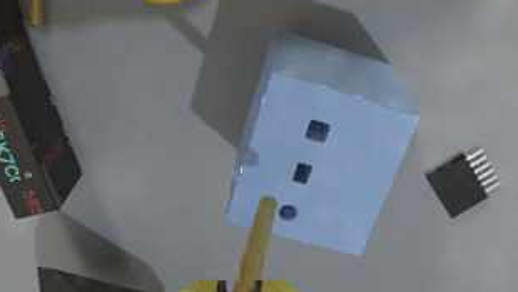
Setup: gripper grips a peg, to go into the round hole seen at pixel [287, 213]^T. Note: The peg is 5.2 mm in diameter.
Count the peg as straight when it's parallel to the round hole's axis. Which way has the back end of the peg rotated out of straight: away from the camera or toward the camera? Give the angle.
Toward the camera, 4°
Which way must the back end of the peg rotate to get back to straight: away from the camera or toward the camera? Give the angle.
Away from the camera, 4°
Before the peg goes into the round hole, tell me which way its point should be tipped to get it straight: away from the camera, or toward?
Toward
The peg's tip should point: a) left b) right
a
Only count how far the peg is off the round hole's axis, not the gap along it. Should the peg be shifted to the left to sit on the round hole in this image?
No
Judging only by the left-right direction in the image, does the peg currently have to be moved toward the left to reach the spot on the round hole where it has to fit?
No
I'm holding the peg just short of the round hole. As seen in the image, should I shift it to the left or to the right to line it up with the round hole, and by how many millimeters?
To the right, 5.7 mm
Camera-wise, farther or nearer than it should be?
Nearer
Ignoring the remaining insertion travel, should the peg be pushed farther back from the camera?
Yes.
